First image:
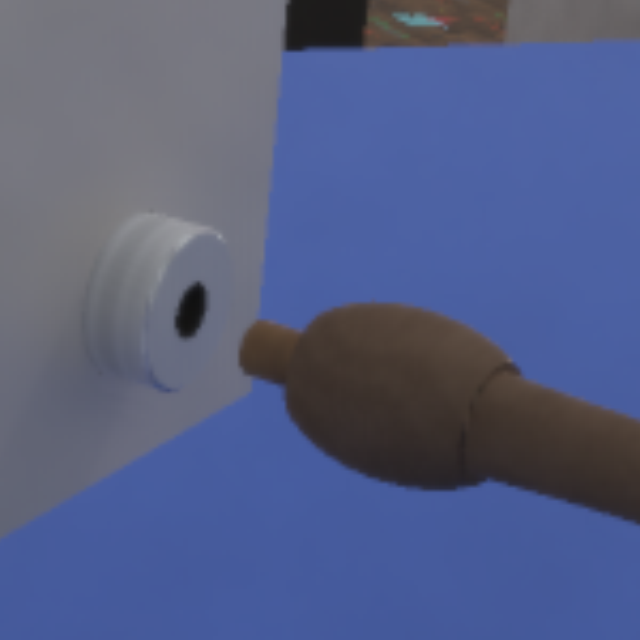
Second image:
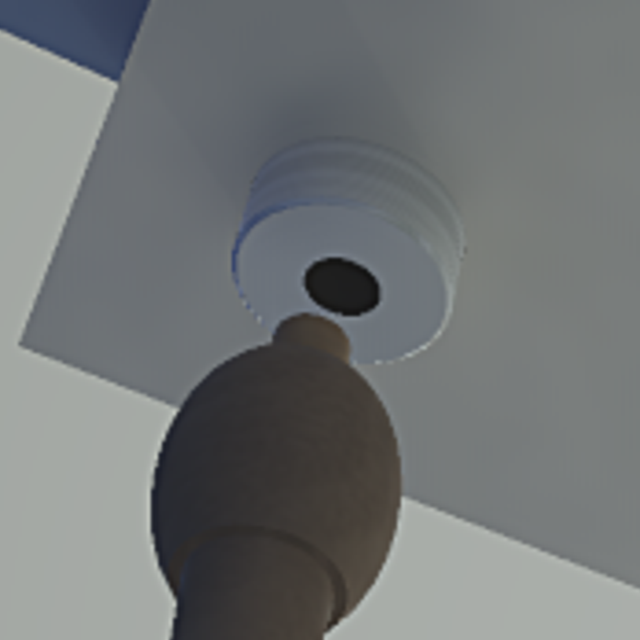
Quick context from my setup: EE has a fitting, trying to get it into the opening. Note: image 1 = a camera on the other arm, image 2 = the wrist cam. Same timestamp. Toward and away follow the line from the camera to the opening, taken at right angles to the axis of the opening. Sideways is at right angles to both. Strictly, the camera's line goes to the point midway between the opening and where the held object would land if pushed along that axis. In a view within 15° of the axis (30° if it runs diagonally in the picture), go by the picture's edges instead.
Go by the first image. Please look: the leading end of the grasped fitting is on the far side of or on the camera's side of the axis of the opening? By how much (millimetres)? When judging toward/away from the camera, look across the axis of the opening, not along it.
0 mm
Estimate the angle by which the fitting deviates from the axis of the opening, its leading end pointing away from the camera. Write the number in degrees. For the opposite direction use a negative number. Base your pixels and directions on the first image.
5
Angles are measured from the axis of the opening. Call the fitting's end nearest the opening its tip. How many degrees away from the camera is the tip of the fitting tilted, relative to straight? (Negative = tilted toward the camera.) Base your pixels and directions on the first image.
5°
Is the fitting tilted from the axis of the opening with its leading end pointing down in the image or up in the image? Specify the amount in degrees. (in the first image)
Up, 2°
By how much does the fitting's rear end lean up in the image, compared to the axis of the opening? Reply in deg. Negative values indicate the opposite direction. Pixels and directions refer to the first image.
-2
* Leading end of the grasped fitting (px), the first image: [254, 346]
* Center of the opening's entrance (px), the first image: [191, 311]
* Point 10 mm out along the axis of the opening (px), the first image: [291, 339]
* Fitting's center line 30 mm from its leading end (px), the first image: [574, 451]
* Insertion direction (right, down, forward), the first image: [-0.80, -0.25, 0.54]
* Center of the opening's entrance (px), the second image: [342, 287]
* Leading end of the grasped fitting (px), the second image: [312, 342]
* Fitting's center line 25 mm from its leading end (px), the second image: [252, 613]
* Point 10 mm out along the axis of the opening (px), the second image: [317, 388]
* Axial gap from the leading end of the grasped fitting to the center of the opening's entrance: 7 mm
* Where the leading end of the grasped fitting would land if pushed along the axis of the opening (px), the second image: [330, 271]
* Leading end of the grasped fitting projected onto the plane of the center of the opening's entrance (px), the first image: [184, 326]
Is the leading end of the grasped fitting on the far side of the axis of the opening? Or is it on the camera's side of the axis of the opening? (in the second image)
Camera's side
